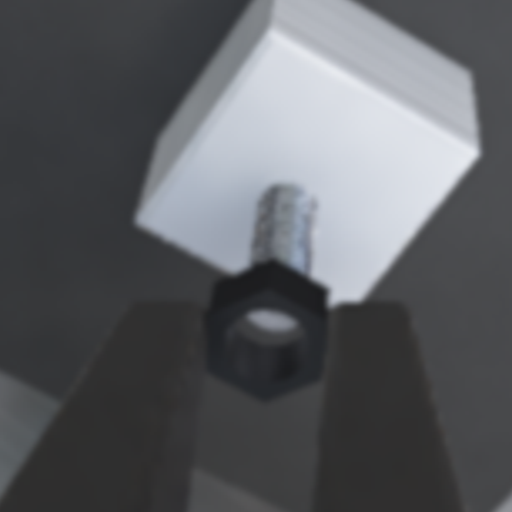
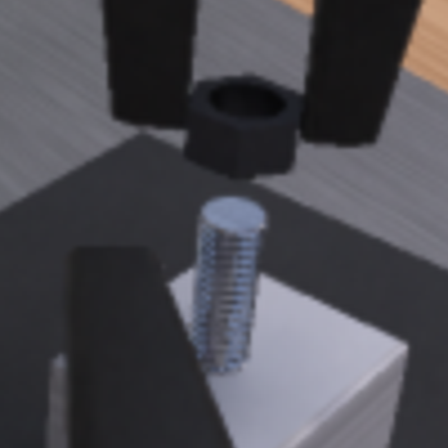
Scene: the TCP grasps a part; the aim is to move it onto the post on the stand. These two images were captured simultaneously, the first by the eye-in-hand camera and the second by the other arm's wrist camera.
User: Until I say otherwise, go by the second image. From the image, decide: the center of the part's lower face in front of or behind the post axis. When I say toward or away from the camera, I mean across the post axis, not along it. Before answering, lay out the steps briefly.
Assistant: The second image: leading end at [241, 152], post at [234, 214]
The first image: leading end at [271, 311], post at [276, 304]
Let g be the gap along the axis, d the offset away from the second image's camera, and s the offset to the right in the second image
s ≈ -0.1 mm
In the second image it looks 5.4 mm out along the axis: 0.84 g + 0.54 d = 5.4
In the first image it looks 0.6 mm out along the axis: 0.59 g - 0.8 d - 0.08 s = 0.6
Solving: g = 4.7 mm, d = 2.7 mm
=> behind

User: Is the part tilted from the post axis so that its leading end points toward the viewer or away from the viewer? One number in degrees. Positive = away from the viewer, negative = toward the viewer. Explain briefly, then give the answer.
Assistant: If it were straight, the part would be seen about 60° from end-on
It's seen about 62° from end-on
Its tail end leans 62 - 60 = 2° away from the viewer, so its leading end points toward the viewer
=> -2
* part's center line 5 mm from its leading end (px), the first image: [266, 346]
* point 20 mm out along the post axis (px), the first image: [257, 465]
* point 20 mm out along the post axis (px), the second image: [257, 8]
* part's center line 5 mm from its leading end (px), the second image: [246, 101]
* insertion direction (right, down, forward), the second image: [-0.04, 0.90, 0.43]
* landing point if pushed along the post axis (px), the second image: [235, 197]
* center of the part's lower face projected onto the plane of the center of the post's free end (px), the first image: [275, 278]
